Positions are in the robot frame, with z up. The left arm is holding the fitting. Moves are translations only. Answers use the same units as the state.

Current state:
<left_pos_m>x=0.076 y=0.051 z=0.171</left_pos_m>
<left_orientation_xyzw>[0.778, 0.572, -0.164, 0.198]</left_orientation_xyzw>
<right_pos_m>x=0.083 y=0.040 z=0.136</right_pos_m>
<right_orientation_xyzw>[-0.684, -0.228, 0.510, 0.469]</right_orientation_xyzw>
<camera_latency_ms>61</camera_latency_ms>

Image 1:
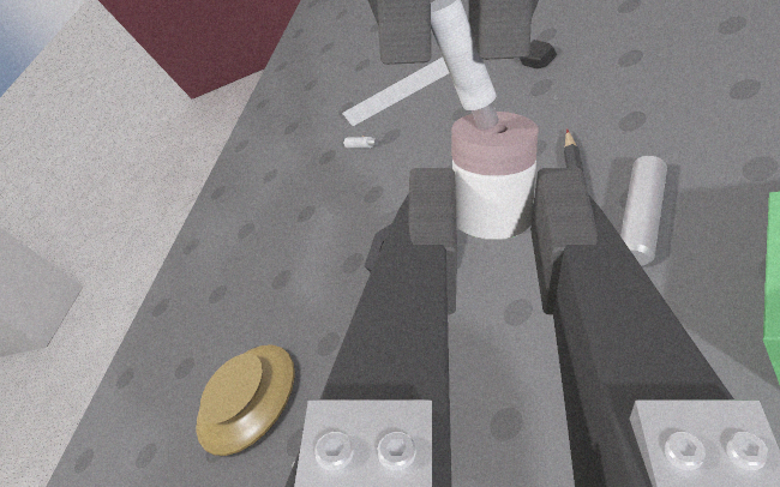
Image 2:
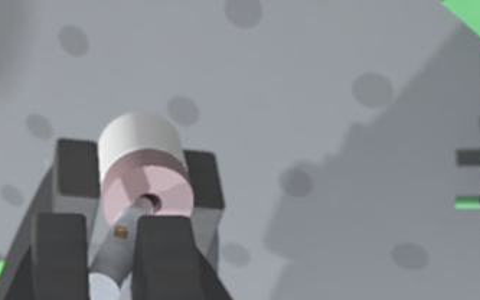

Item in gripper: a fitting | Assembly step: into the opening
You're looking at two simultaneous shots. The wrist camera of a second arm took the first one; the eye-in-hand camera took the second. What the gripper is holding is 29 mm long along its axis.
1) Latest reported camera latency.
61 ms
